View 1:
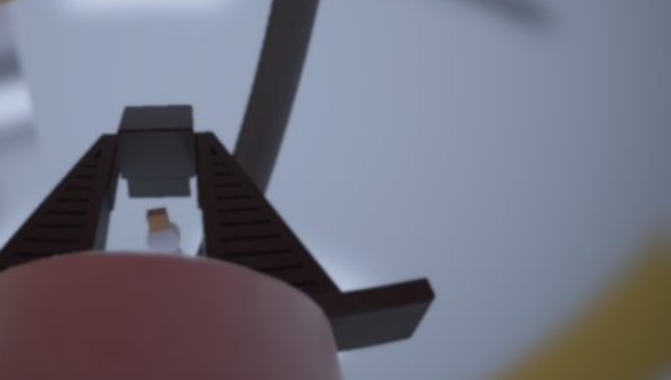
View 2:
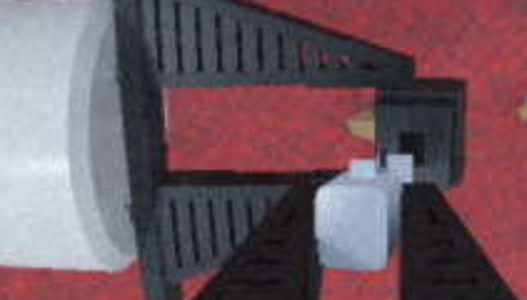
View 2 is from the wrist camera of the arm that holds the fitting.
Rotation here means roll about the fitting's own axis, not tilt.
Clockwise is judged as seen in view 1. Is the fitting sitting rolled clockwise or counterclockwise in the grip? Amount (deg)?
Counterclockwise, 2.1 deg
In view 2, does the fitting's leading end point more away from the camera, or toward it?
Away
